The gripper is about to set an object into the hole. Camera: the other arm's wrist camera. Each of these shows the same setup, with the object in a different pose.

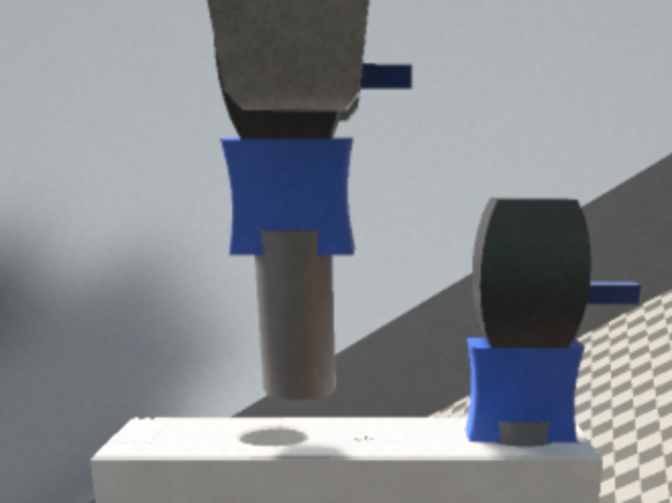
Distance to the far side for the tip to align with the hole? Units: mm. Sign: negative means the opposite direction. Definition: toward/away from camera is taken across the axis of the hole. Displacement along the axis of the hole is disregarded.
5
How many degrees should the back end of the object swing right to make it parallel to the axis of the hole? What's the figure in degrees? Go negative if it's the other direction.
0
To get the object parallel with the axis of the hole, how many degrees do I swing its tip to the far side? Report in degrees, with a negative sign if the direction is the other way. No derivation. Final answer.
-4
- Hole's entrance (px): (274, 435)
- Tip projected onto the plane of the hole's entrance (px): (301, 445)

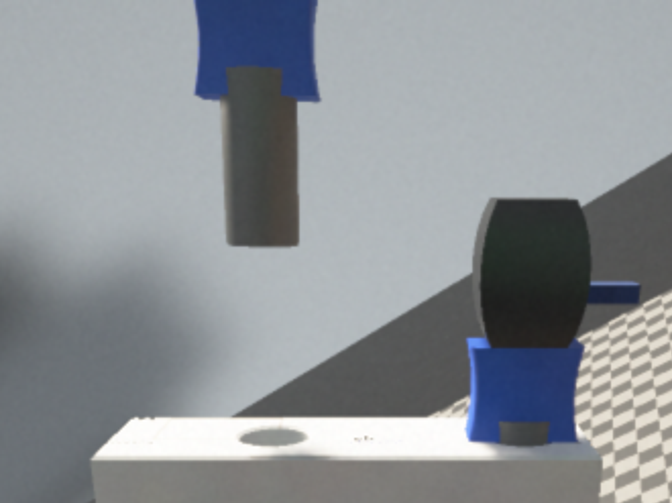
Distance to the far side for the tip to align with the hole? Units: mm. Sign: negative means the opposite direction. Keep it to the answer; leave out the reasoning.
-2
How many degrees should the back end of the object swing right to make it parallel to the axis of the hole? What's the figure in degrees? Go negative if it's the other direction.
-1
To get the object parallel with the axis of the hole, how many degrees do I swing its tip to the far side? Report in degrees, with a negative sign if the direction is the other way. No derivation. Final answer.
2
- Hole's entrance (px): (274, 435)
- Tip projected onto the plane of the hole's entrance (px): (272, 431)

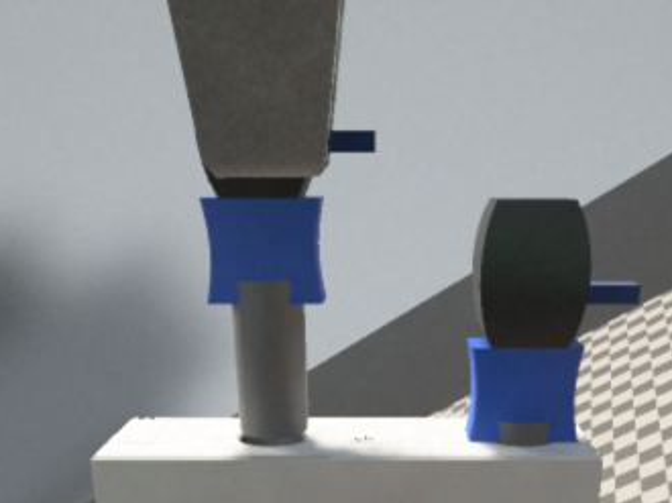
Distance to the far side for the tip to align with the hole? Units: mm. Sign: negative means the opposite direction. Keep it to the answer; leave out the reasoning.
0
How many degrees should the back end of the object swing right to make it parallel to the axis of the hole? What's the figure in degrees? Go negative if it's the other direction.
0
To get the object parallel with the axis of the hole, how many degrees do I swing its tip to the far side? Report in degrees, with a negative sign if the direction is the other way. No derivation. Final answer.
0
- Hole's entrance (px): (274, 435)
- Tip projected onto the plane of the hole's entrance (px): (274, 435)

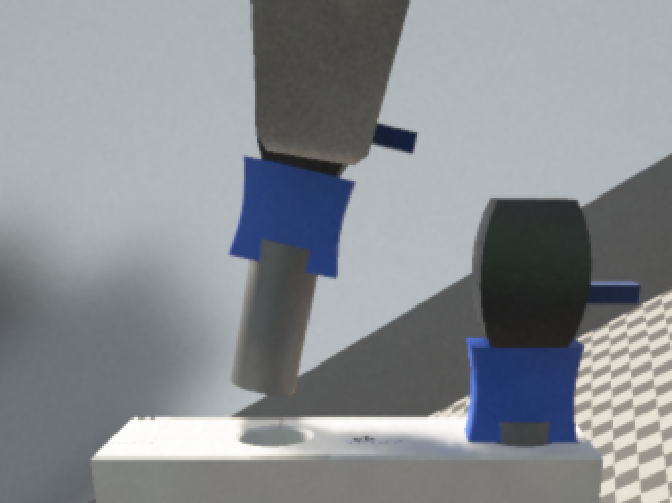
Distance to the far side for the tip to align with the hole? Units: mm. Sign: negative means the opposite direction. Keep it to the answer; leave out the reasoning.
-9
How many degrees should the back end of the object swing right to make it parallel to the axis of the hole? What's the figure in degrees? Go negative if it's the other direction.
-13
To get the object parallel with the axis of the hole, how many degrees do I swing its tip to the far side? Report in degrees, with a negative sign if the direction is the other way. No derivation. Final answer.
0
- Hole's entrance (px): (274, 435)
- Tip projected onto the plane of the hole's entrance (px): (264, 419)

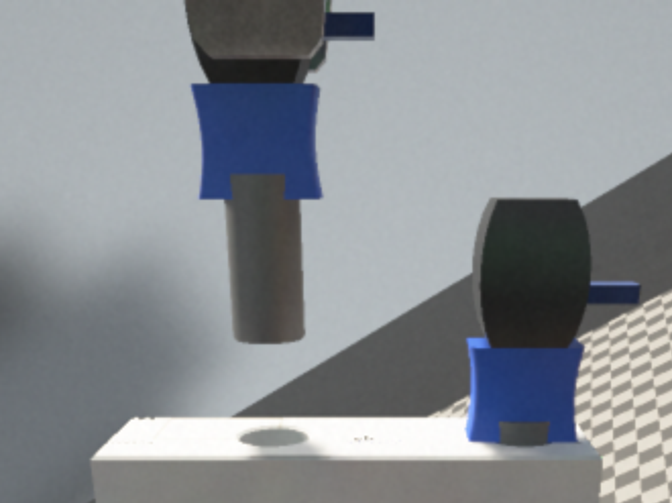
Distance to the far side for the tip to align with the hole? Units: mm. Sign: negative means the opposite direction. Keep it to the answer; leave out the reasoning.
0
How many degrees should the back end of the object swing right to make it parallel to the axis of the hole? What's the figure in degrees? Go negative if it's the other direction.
0
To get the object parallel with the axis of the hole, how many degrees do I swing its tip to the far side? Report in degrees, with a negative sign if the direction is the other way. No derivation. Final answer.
0
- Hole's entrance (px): (274, 435)
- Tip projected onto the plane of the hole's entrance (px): (274, 435)

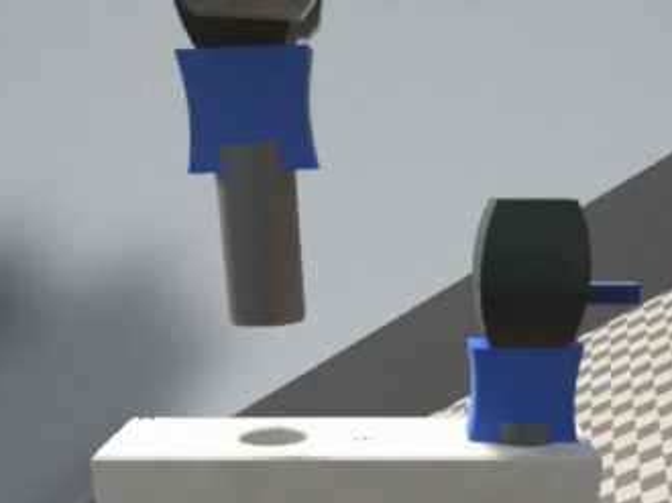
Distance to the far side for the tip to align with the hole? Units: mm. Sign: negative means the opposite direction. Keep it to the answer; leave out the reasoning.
6
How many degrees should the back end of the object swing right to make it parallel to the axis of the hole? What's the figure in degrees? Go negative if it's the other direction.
2
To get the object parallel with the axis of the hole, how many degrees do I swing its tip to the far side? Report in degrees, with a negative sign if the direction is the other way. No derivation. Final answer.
1
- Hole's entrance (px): (274, 435)
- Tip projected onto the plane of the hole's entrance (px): (274, 448)

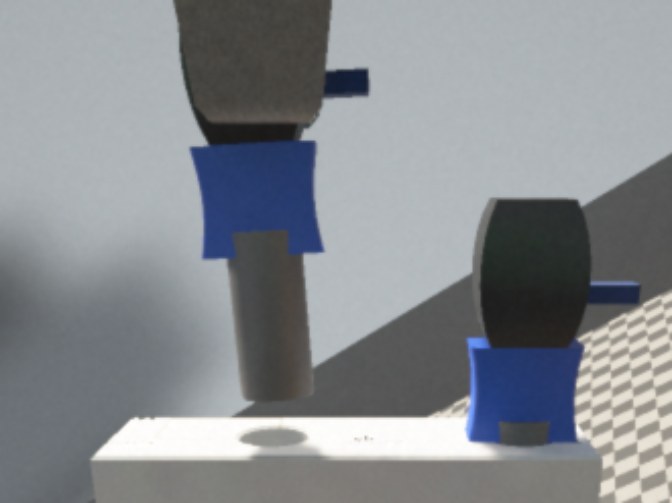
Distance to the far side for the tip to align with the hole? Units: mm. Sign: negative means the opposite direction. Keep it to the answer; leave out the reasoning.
5
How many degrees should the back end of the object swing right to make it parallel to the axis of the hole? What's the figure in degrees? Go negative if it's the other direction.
3
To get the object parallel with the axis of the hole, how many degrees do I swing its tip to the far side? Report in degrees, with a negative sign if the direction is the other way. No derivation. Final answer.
5
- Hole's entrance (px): (274, 435)
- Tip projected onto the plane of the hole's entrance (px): (280, 445)

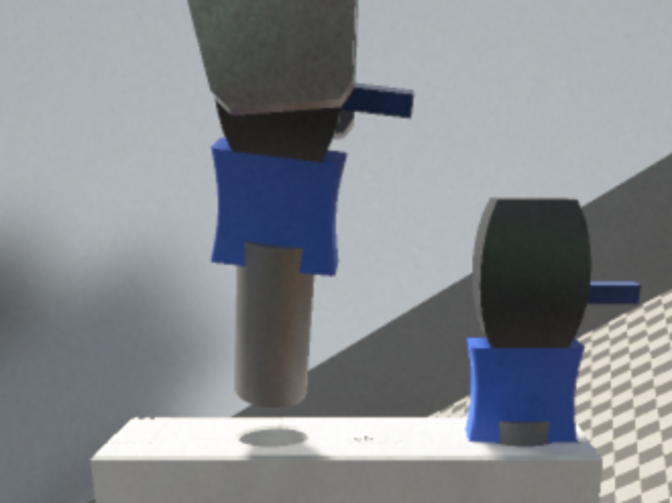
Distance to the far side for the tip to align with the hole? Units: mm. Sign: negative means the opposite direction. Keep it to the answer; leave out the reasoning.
3
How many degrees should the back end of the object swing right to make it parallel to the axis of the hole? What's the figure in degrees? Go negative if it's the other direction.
-5
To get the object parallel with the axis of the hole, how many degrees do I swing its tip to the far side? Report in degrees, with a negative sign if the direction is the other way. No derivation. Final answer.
-12
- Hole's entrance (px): (274, 435)
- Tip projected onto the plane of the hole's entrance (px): (272, 442)
